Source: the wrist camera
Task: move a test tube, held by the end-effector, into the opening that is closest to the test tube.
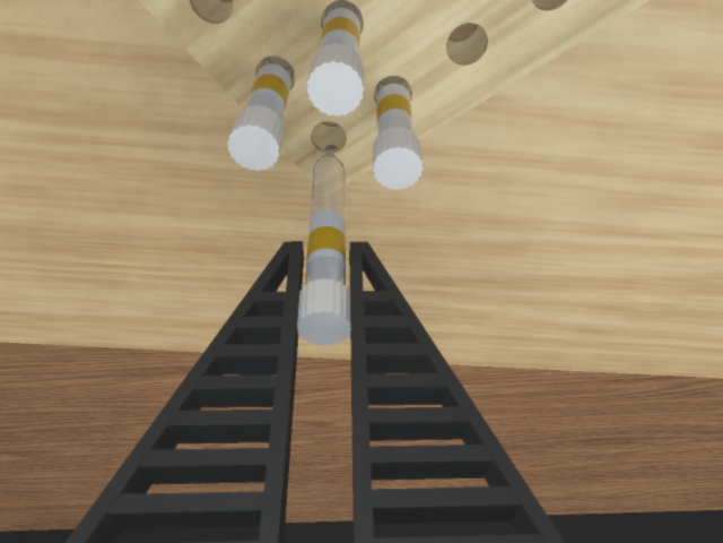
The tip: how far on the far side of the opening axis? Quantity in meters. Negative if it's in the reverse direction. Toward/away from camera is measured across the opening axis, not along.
+0.004

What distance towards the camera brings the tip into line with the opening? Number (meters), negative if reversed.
+0.004

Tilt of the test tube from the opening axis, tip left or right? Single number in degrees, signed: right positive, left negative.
-2

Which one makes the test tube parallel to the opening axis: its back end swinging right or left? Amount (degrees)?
left, 2°
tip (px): (329, 154)
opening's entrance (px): (328, 137)
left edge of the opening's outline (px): (310, 135)
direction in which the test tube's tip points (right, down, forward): [-0.03, -0.72, 0.69]
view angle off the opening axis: 30°
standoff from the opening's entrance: 0.004 m
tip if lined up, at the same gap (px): (327, 144)
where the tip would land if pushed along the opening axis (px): (330, 148)
